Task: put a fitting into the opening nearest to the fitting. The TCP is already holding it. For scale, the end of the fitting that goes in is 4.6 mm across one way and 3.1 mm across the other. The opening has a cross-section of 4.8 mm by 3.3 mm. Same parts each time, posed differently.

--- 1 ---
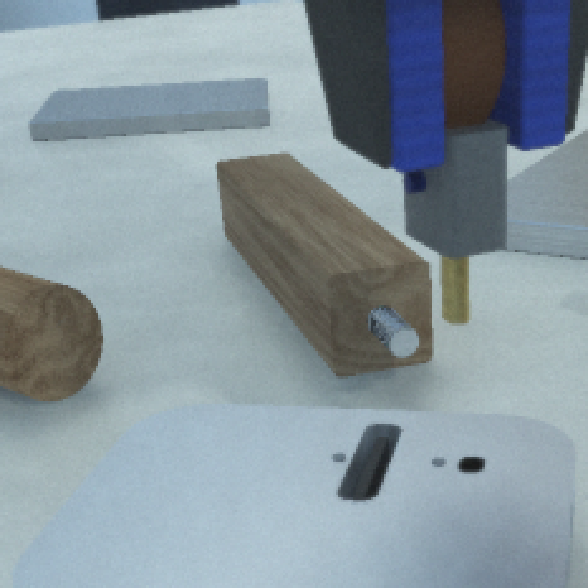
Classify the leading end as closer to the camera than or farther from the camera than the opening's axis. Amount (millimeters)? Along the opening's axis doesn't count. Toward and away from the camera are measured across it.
Farther, 2.8 mm

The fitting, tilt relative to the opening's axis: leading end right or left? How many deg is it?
0 degrees

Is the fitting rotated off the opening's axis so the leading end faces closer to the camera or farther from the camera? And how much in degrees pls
0 degrees

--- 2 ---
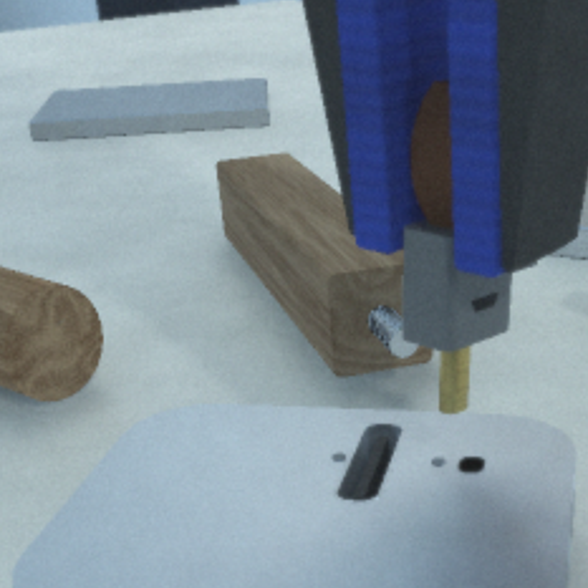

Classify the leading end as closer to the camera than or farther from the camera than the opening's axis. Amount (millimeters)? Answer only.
Farther, 0.3 mm

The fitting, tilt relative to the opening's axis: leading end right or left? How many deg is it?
Left, 3 degrees

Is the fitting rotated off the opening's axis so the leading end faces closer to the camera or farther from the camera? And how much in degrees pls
Closer, 4 degrees
